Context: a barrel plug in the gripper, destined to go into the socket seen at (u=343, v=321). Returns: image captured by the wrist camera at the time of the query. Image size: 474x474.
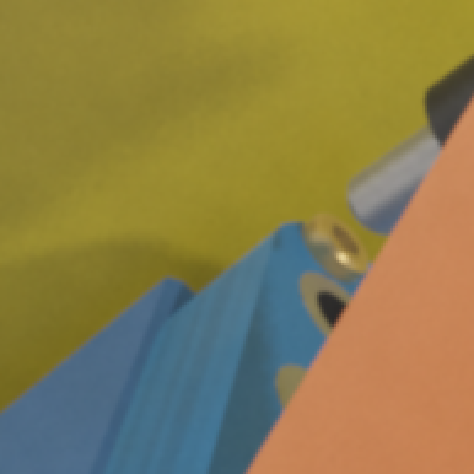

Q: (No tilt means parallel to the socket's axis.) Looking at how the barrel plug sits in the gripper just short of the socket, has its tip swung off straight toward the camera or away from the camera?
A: Its tip has swung 11° away from the camera.
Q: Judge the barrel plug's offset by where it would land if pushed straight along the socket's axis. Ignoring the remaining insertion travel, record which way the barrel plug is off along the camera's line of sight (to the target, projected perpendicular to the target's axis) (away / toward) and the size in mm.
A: Toward, 3.7 mm
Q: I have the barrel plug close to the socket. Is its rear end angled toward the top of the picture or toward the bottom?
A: Bottom
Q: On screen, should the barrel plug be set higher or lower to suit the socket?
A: lower
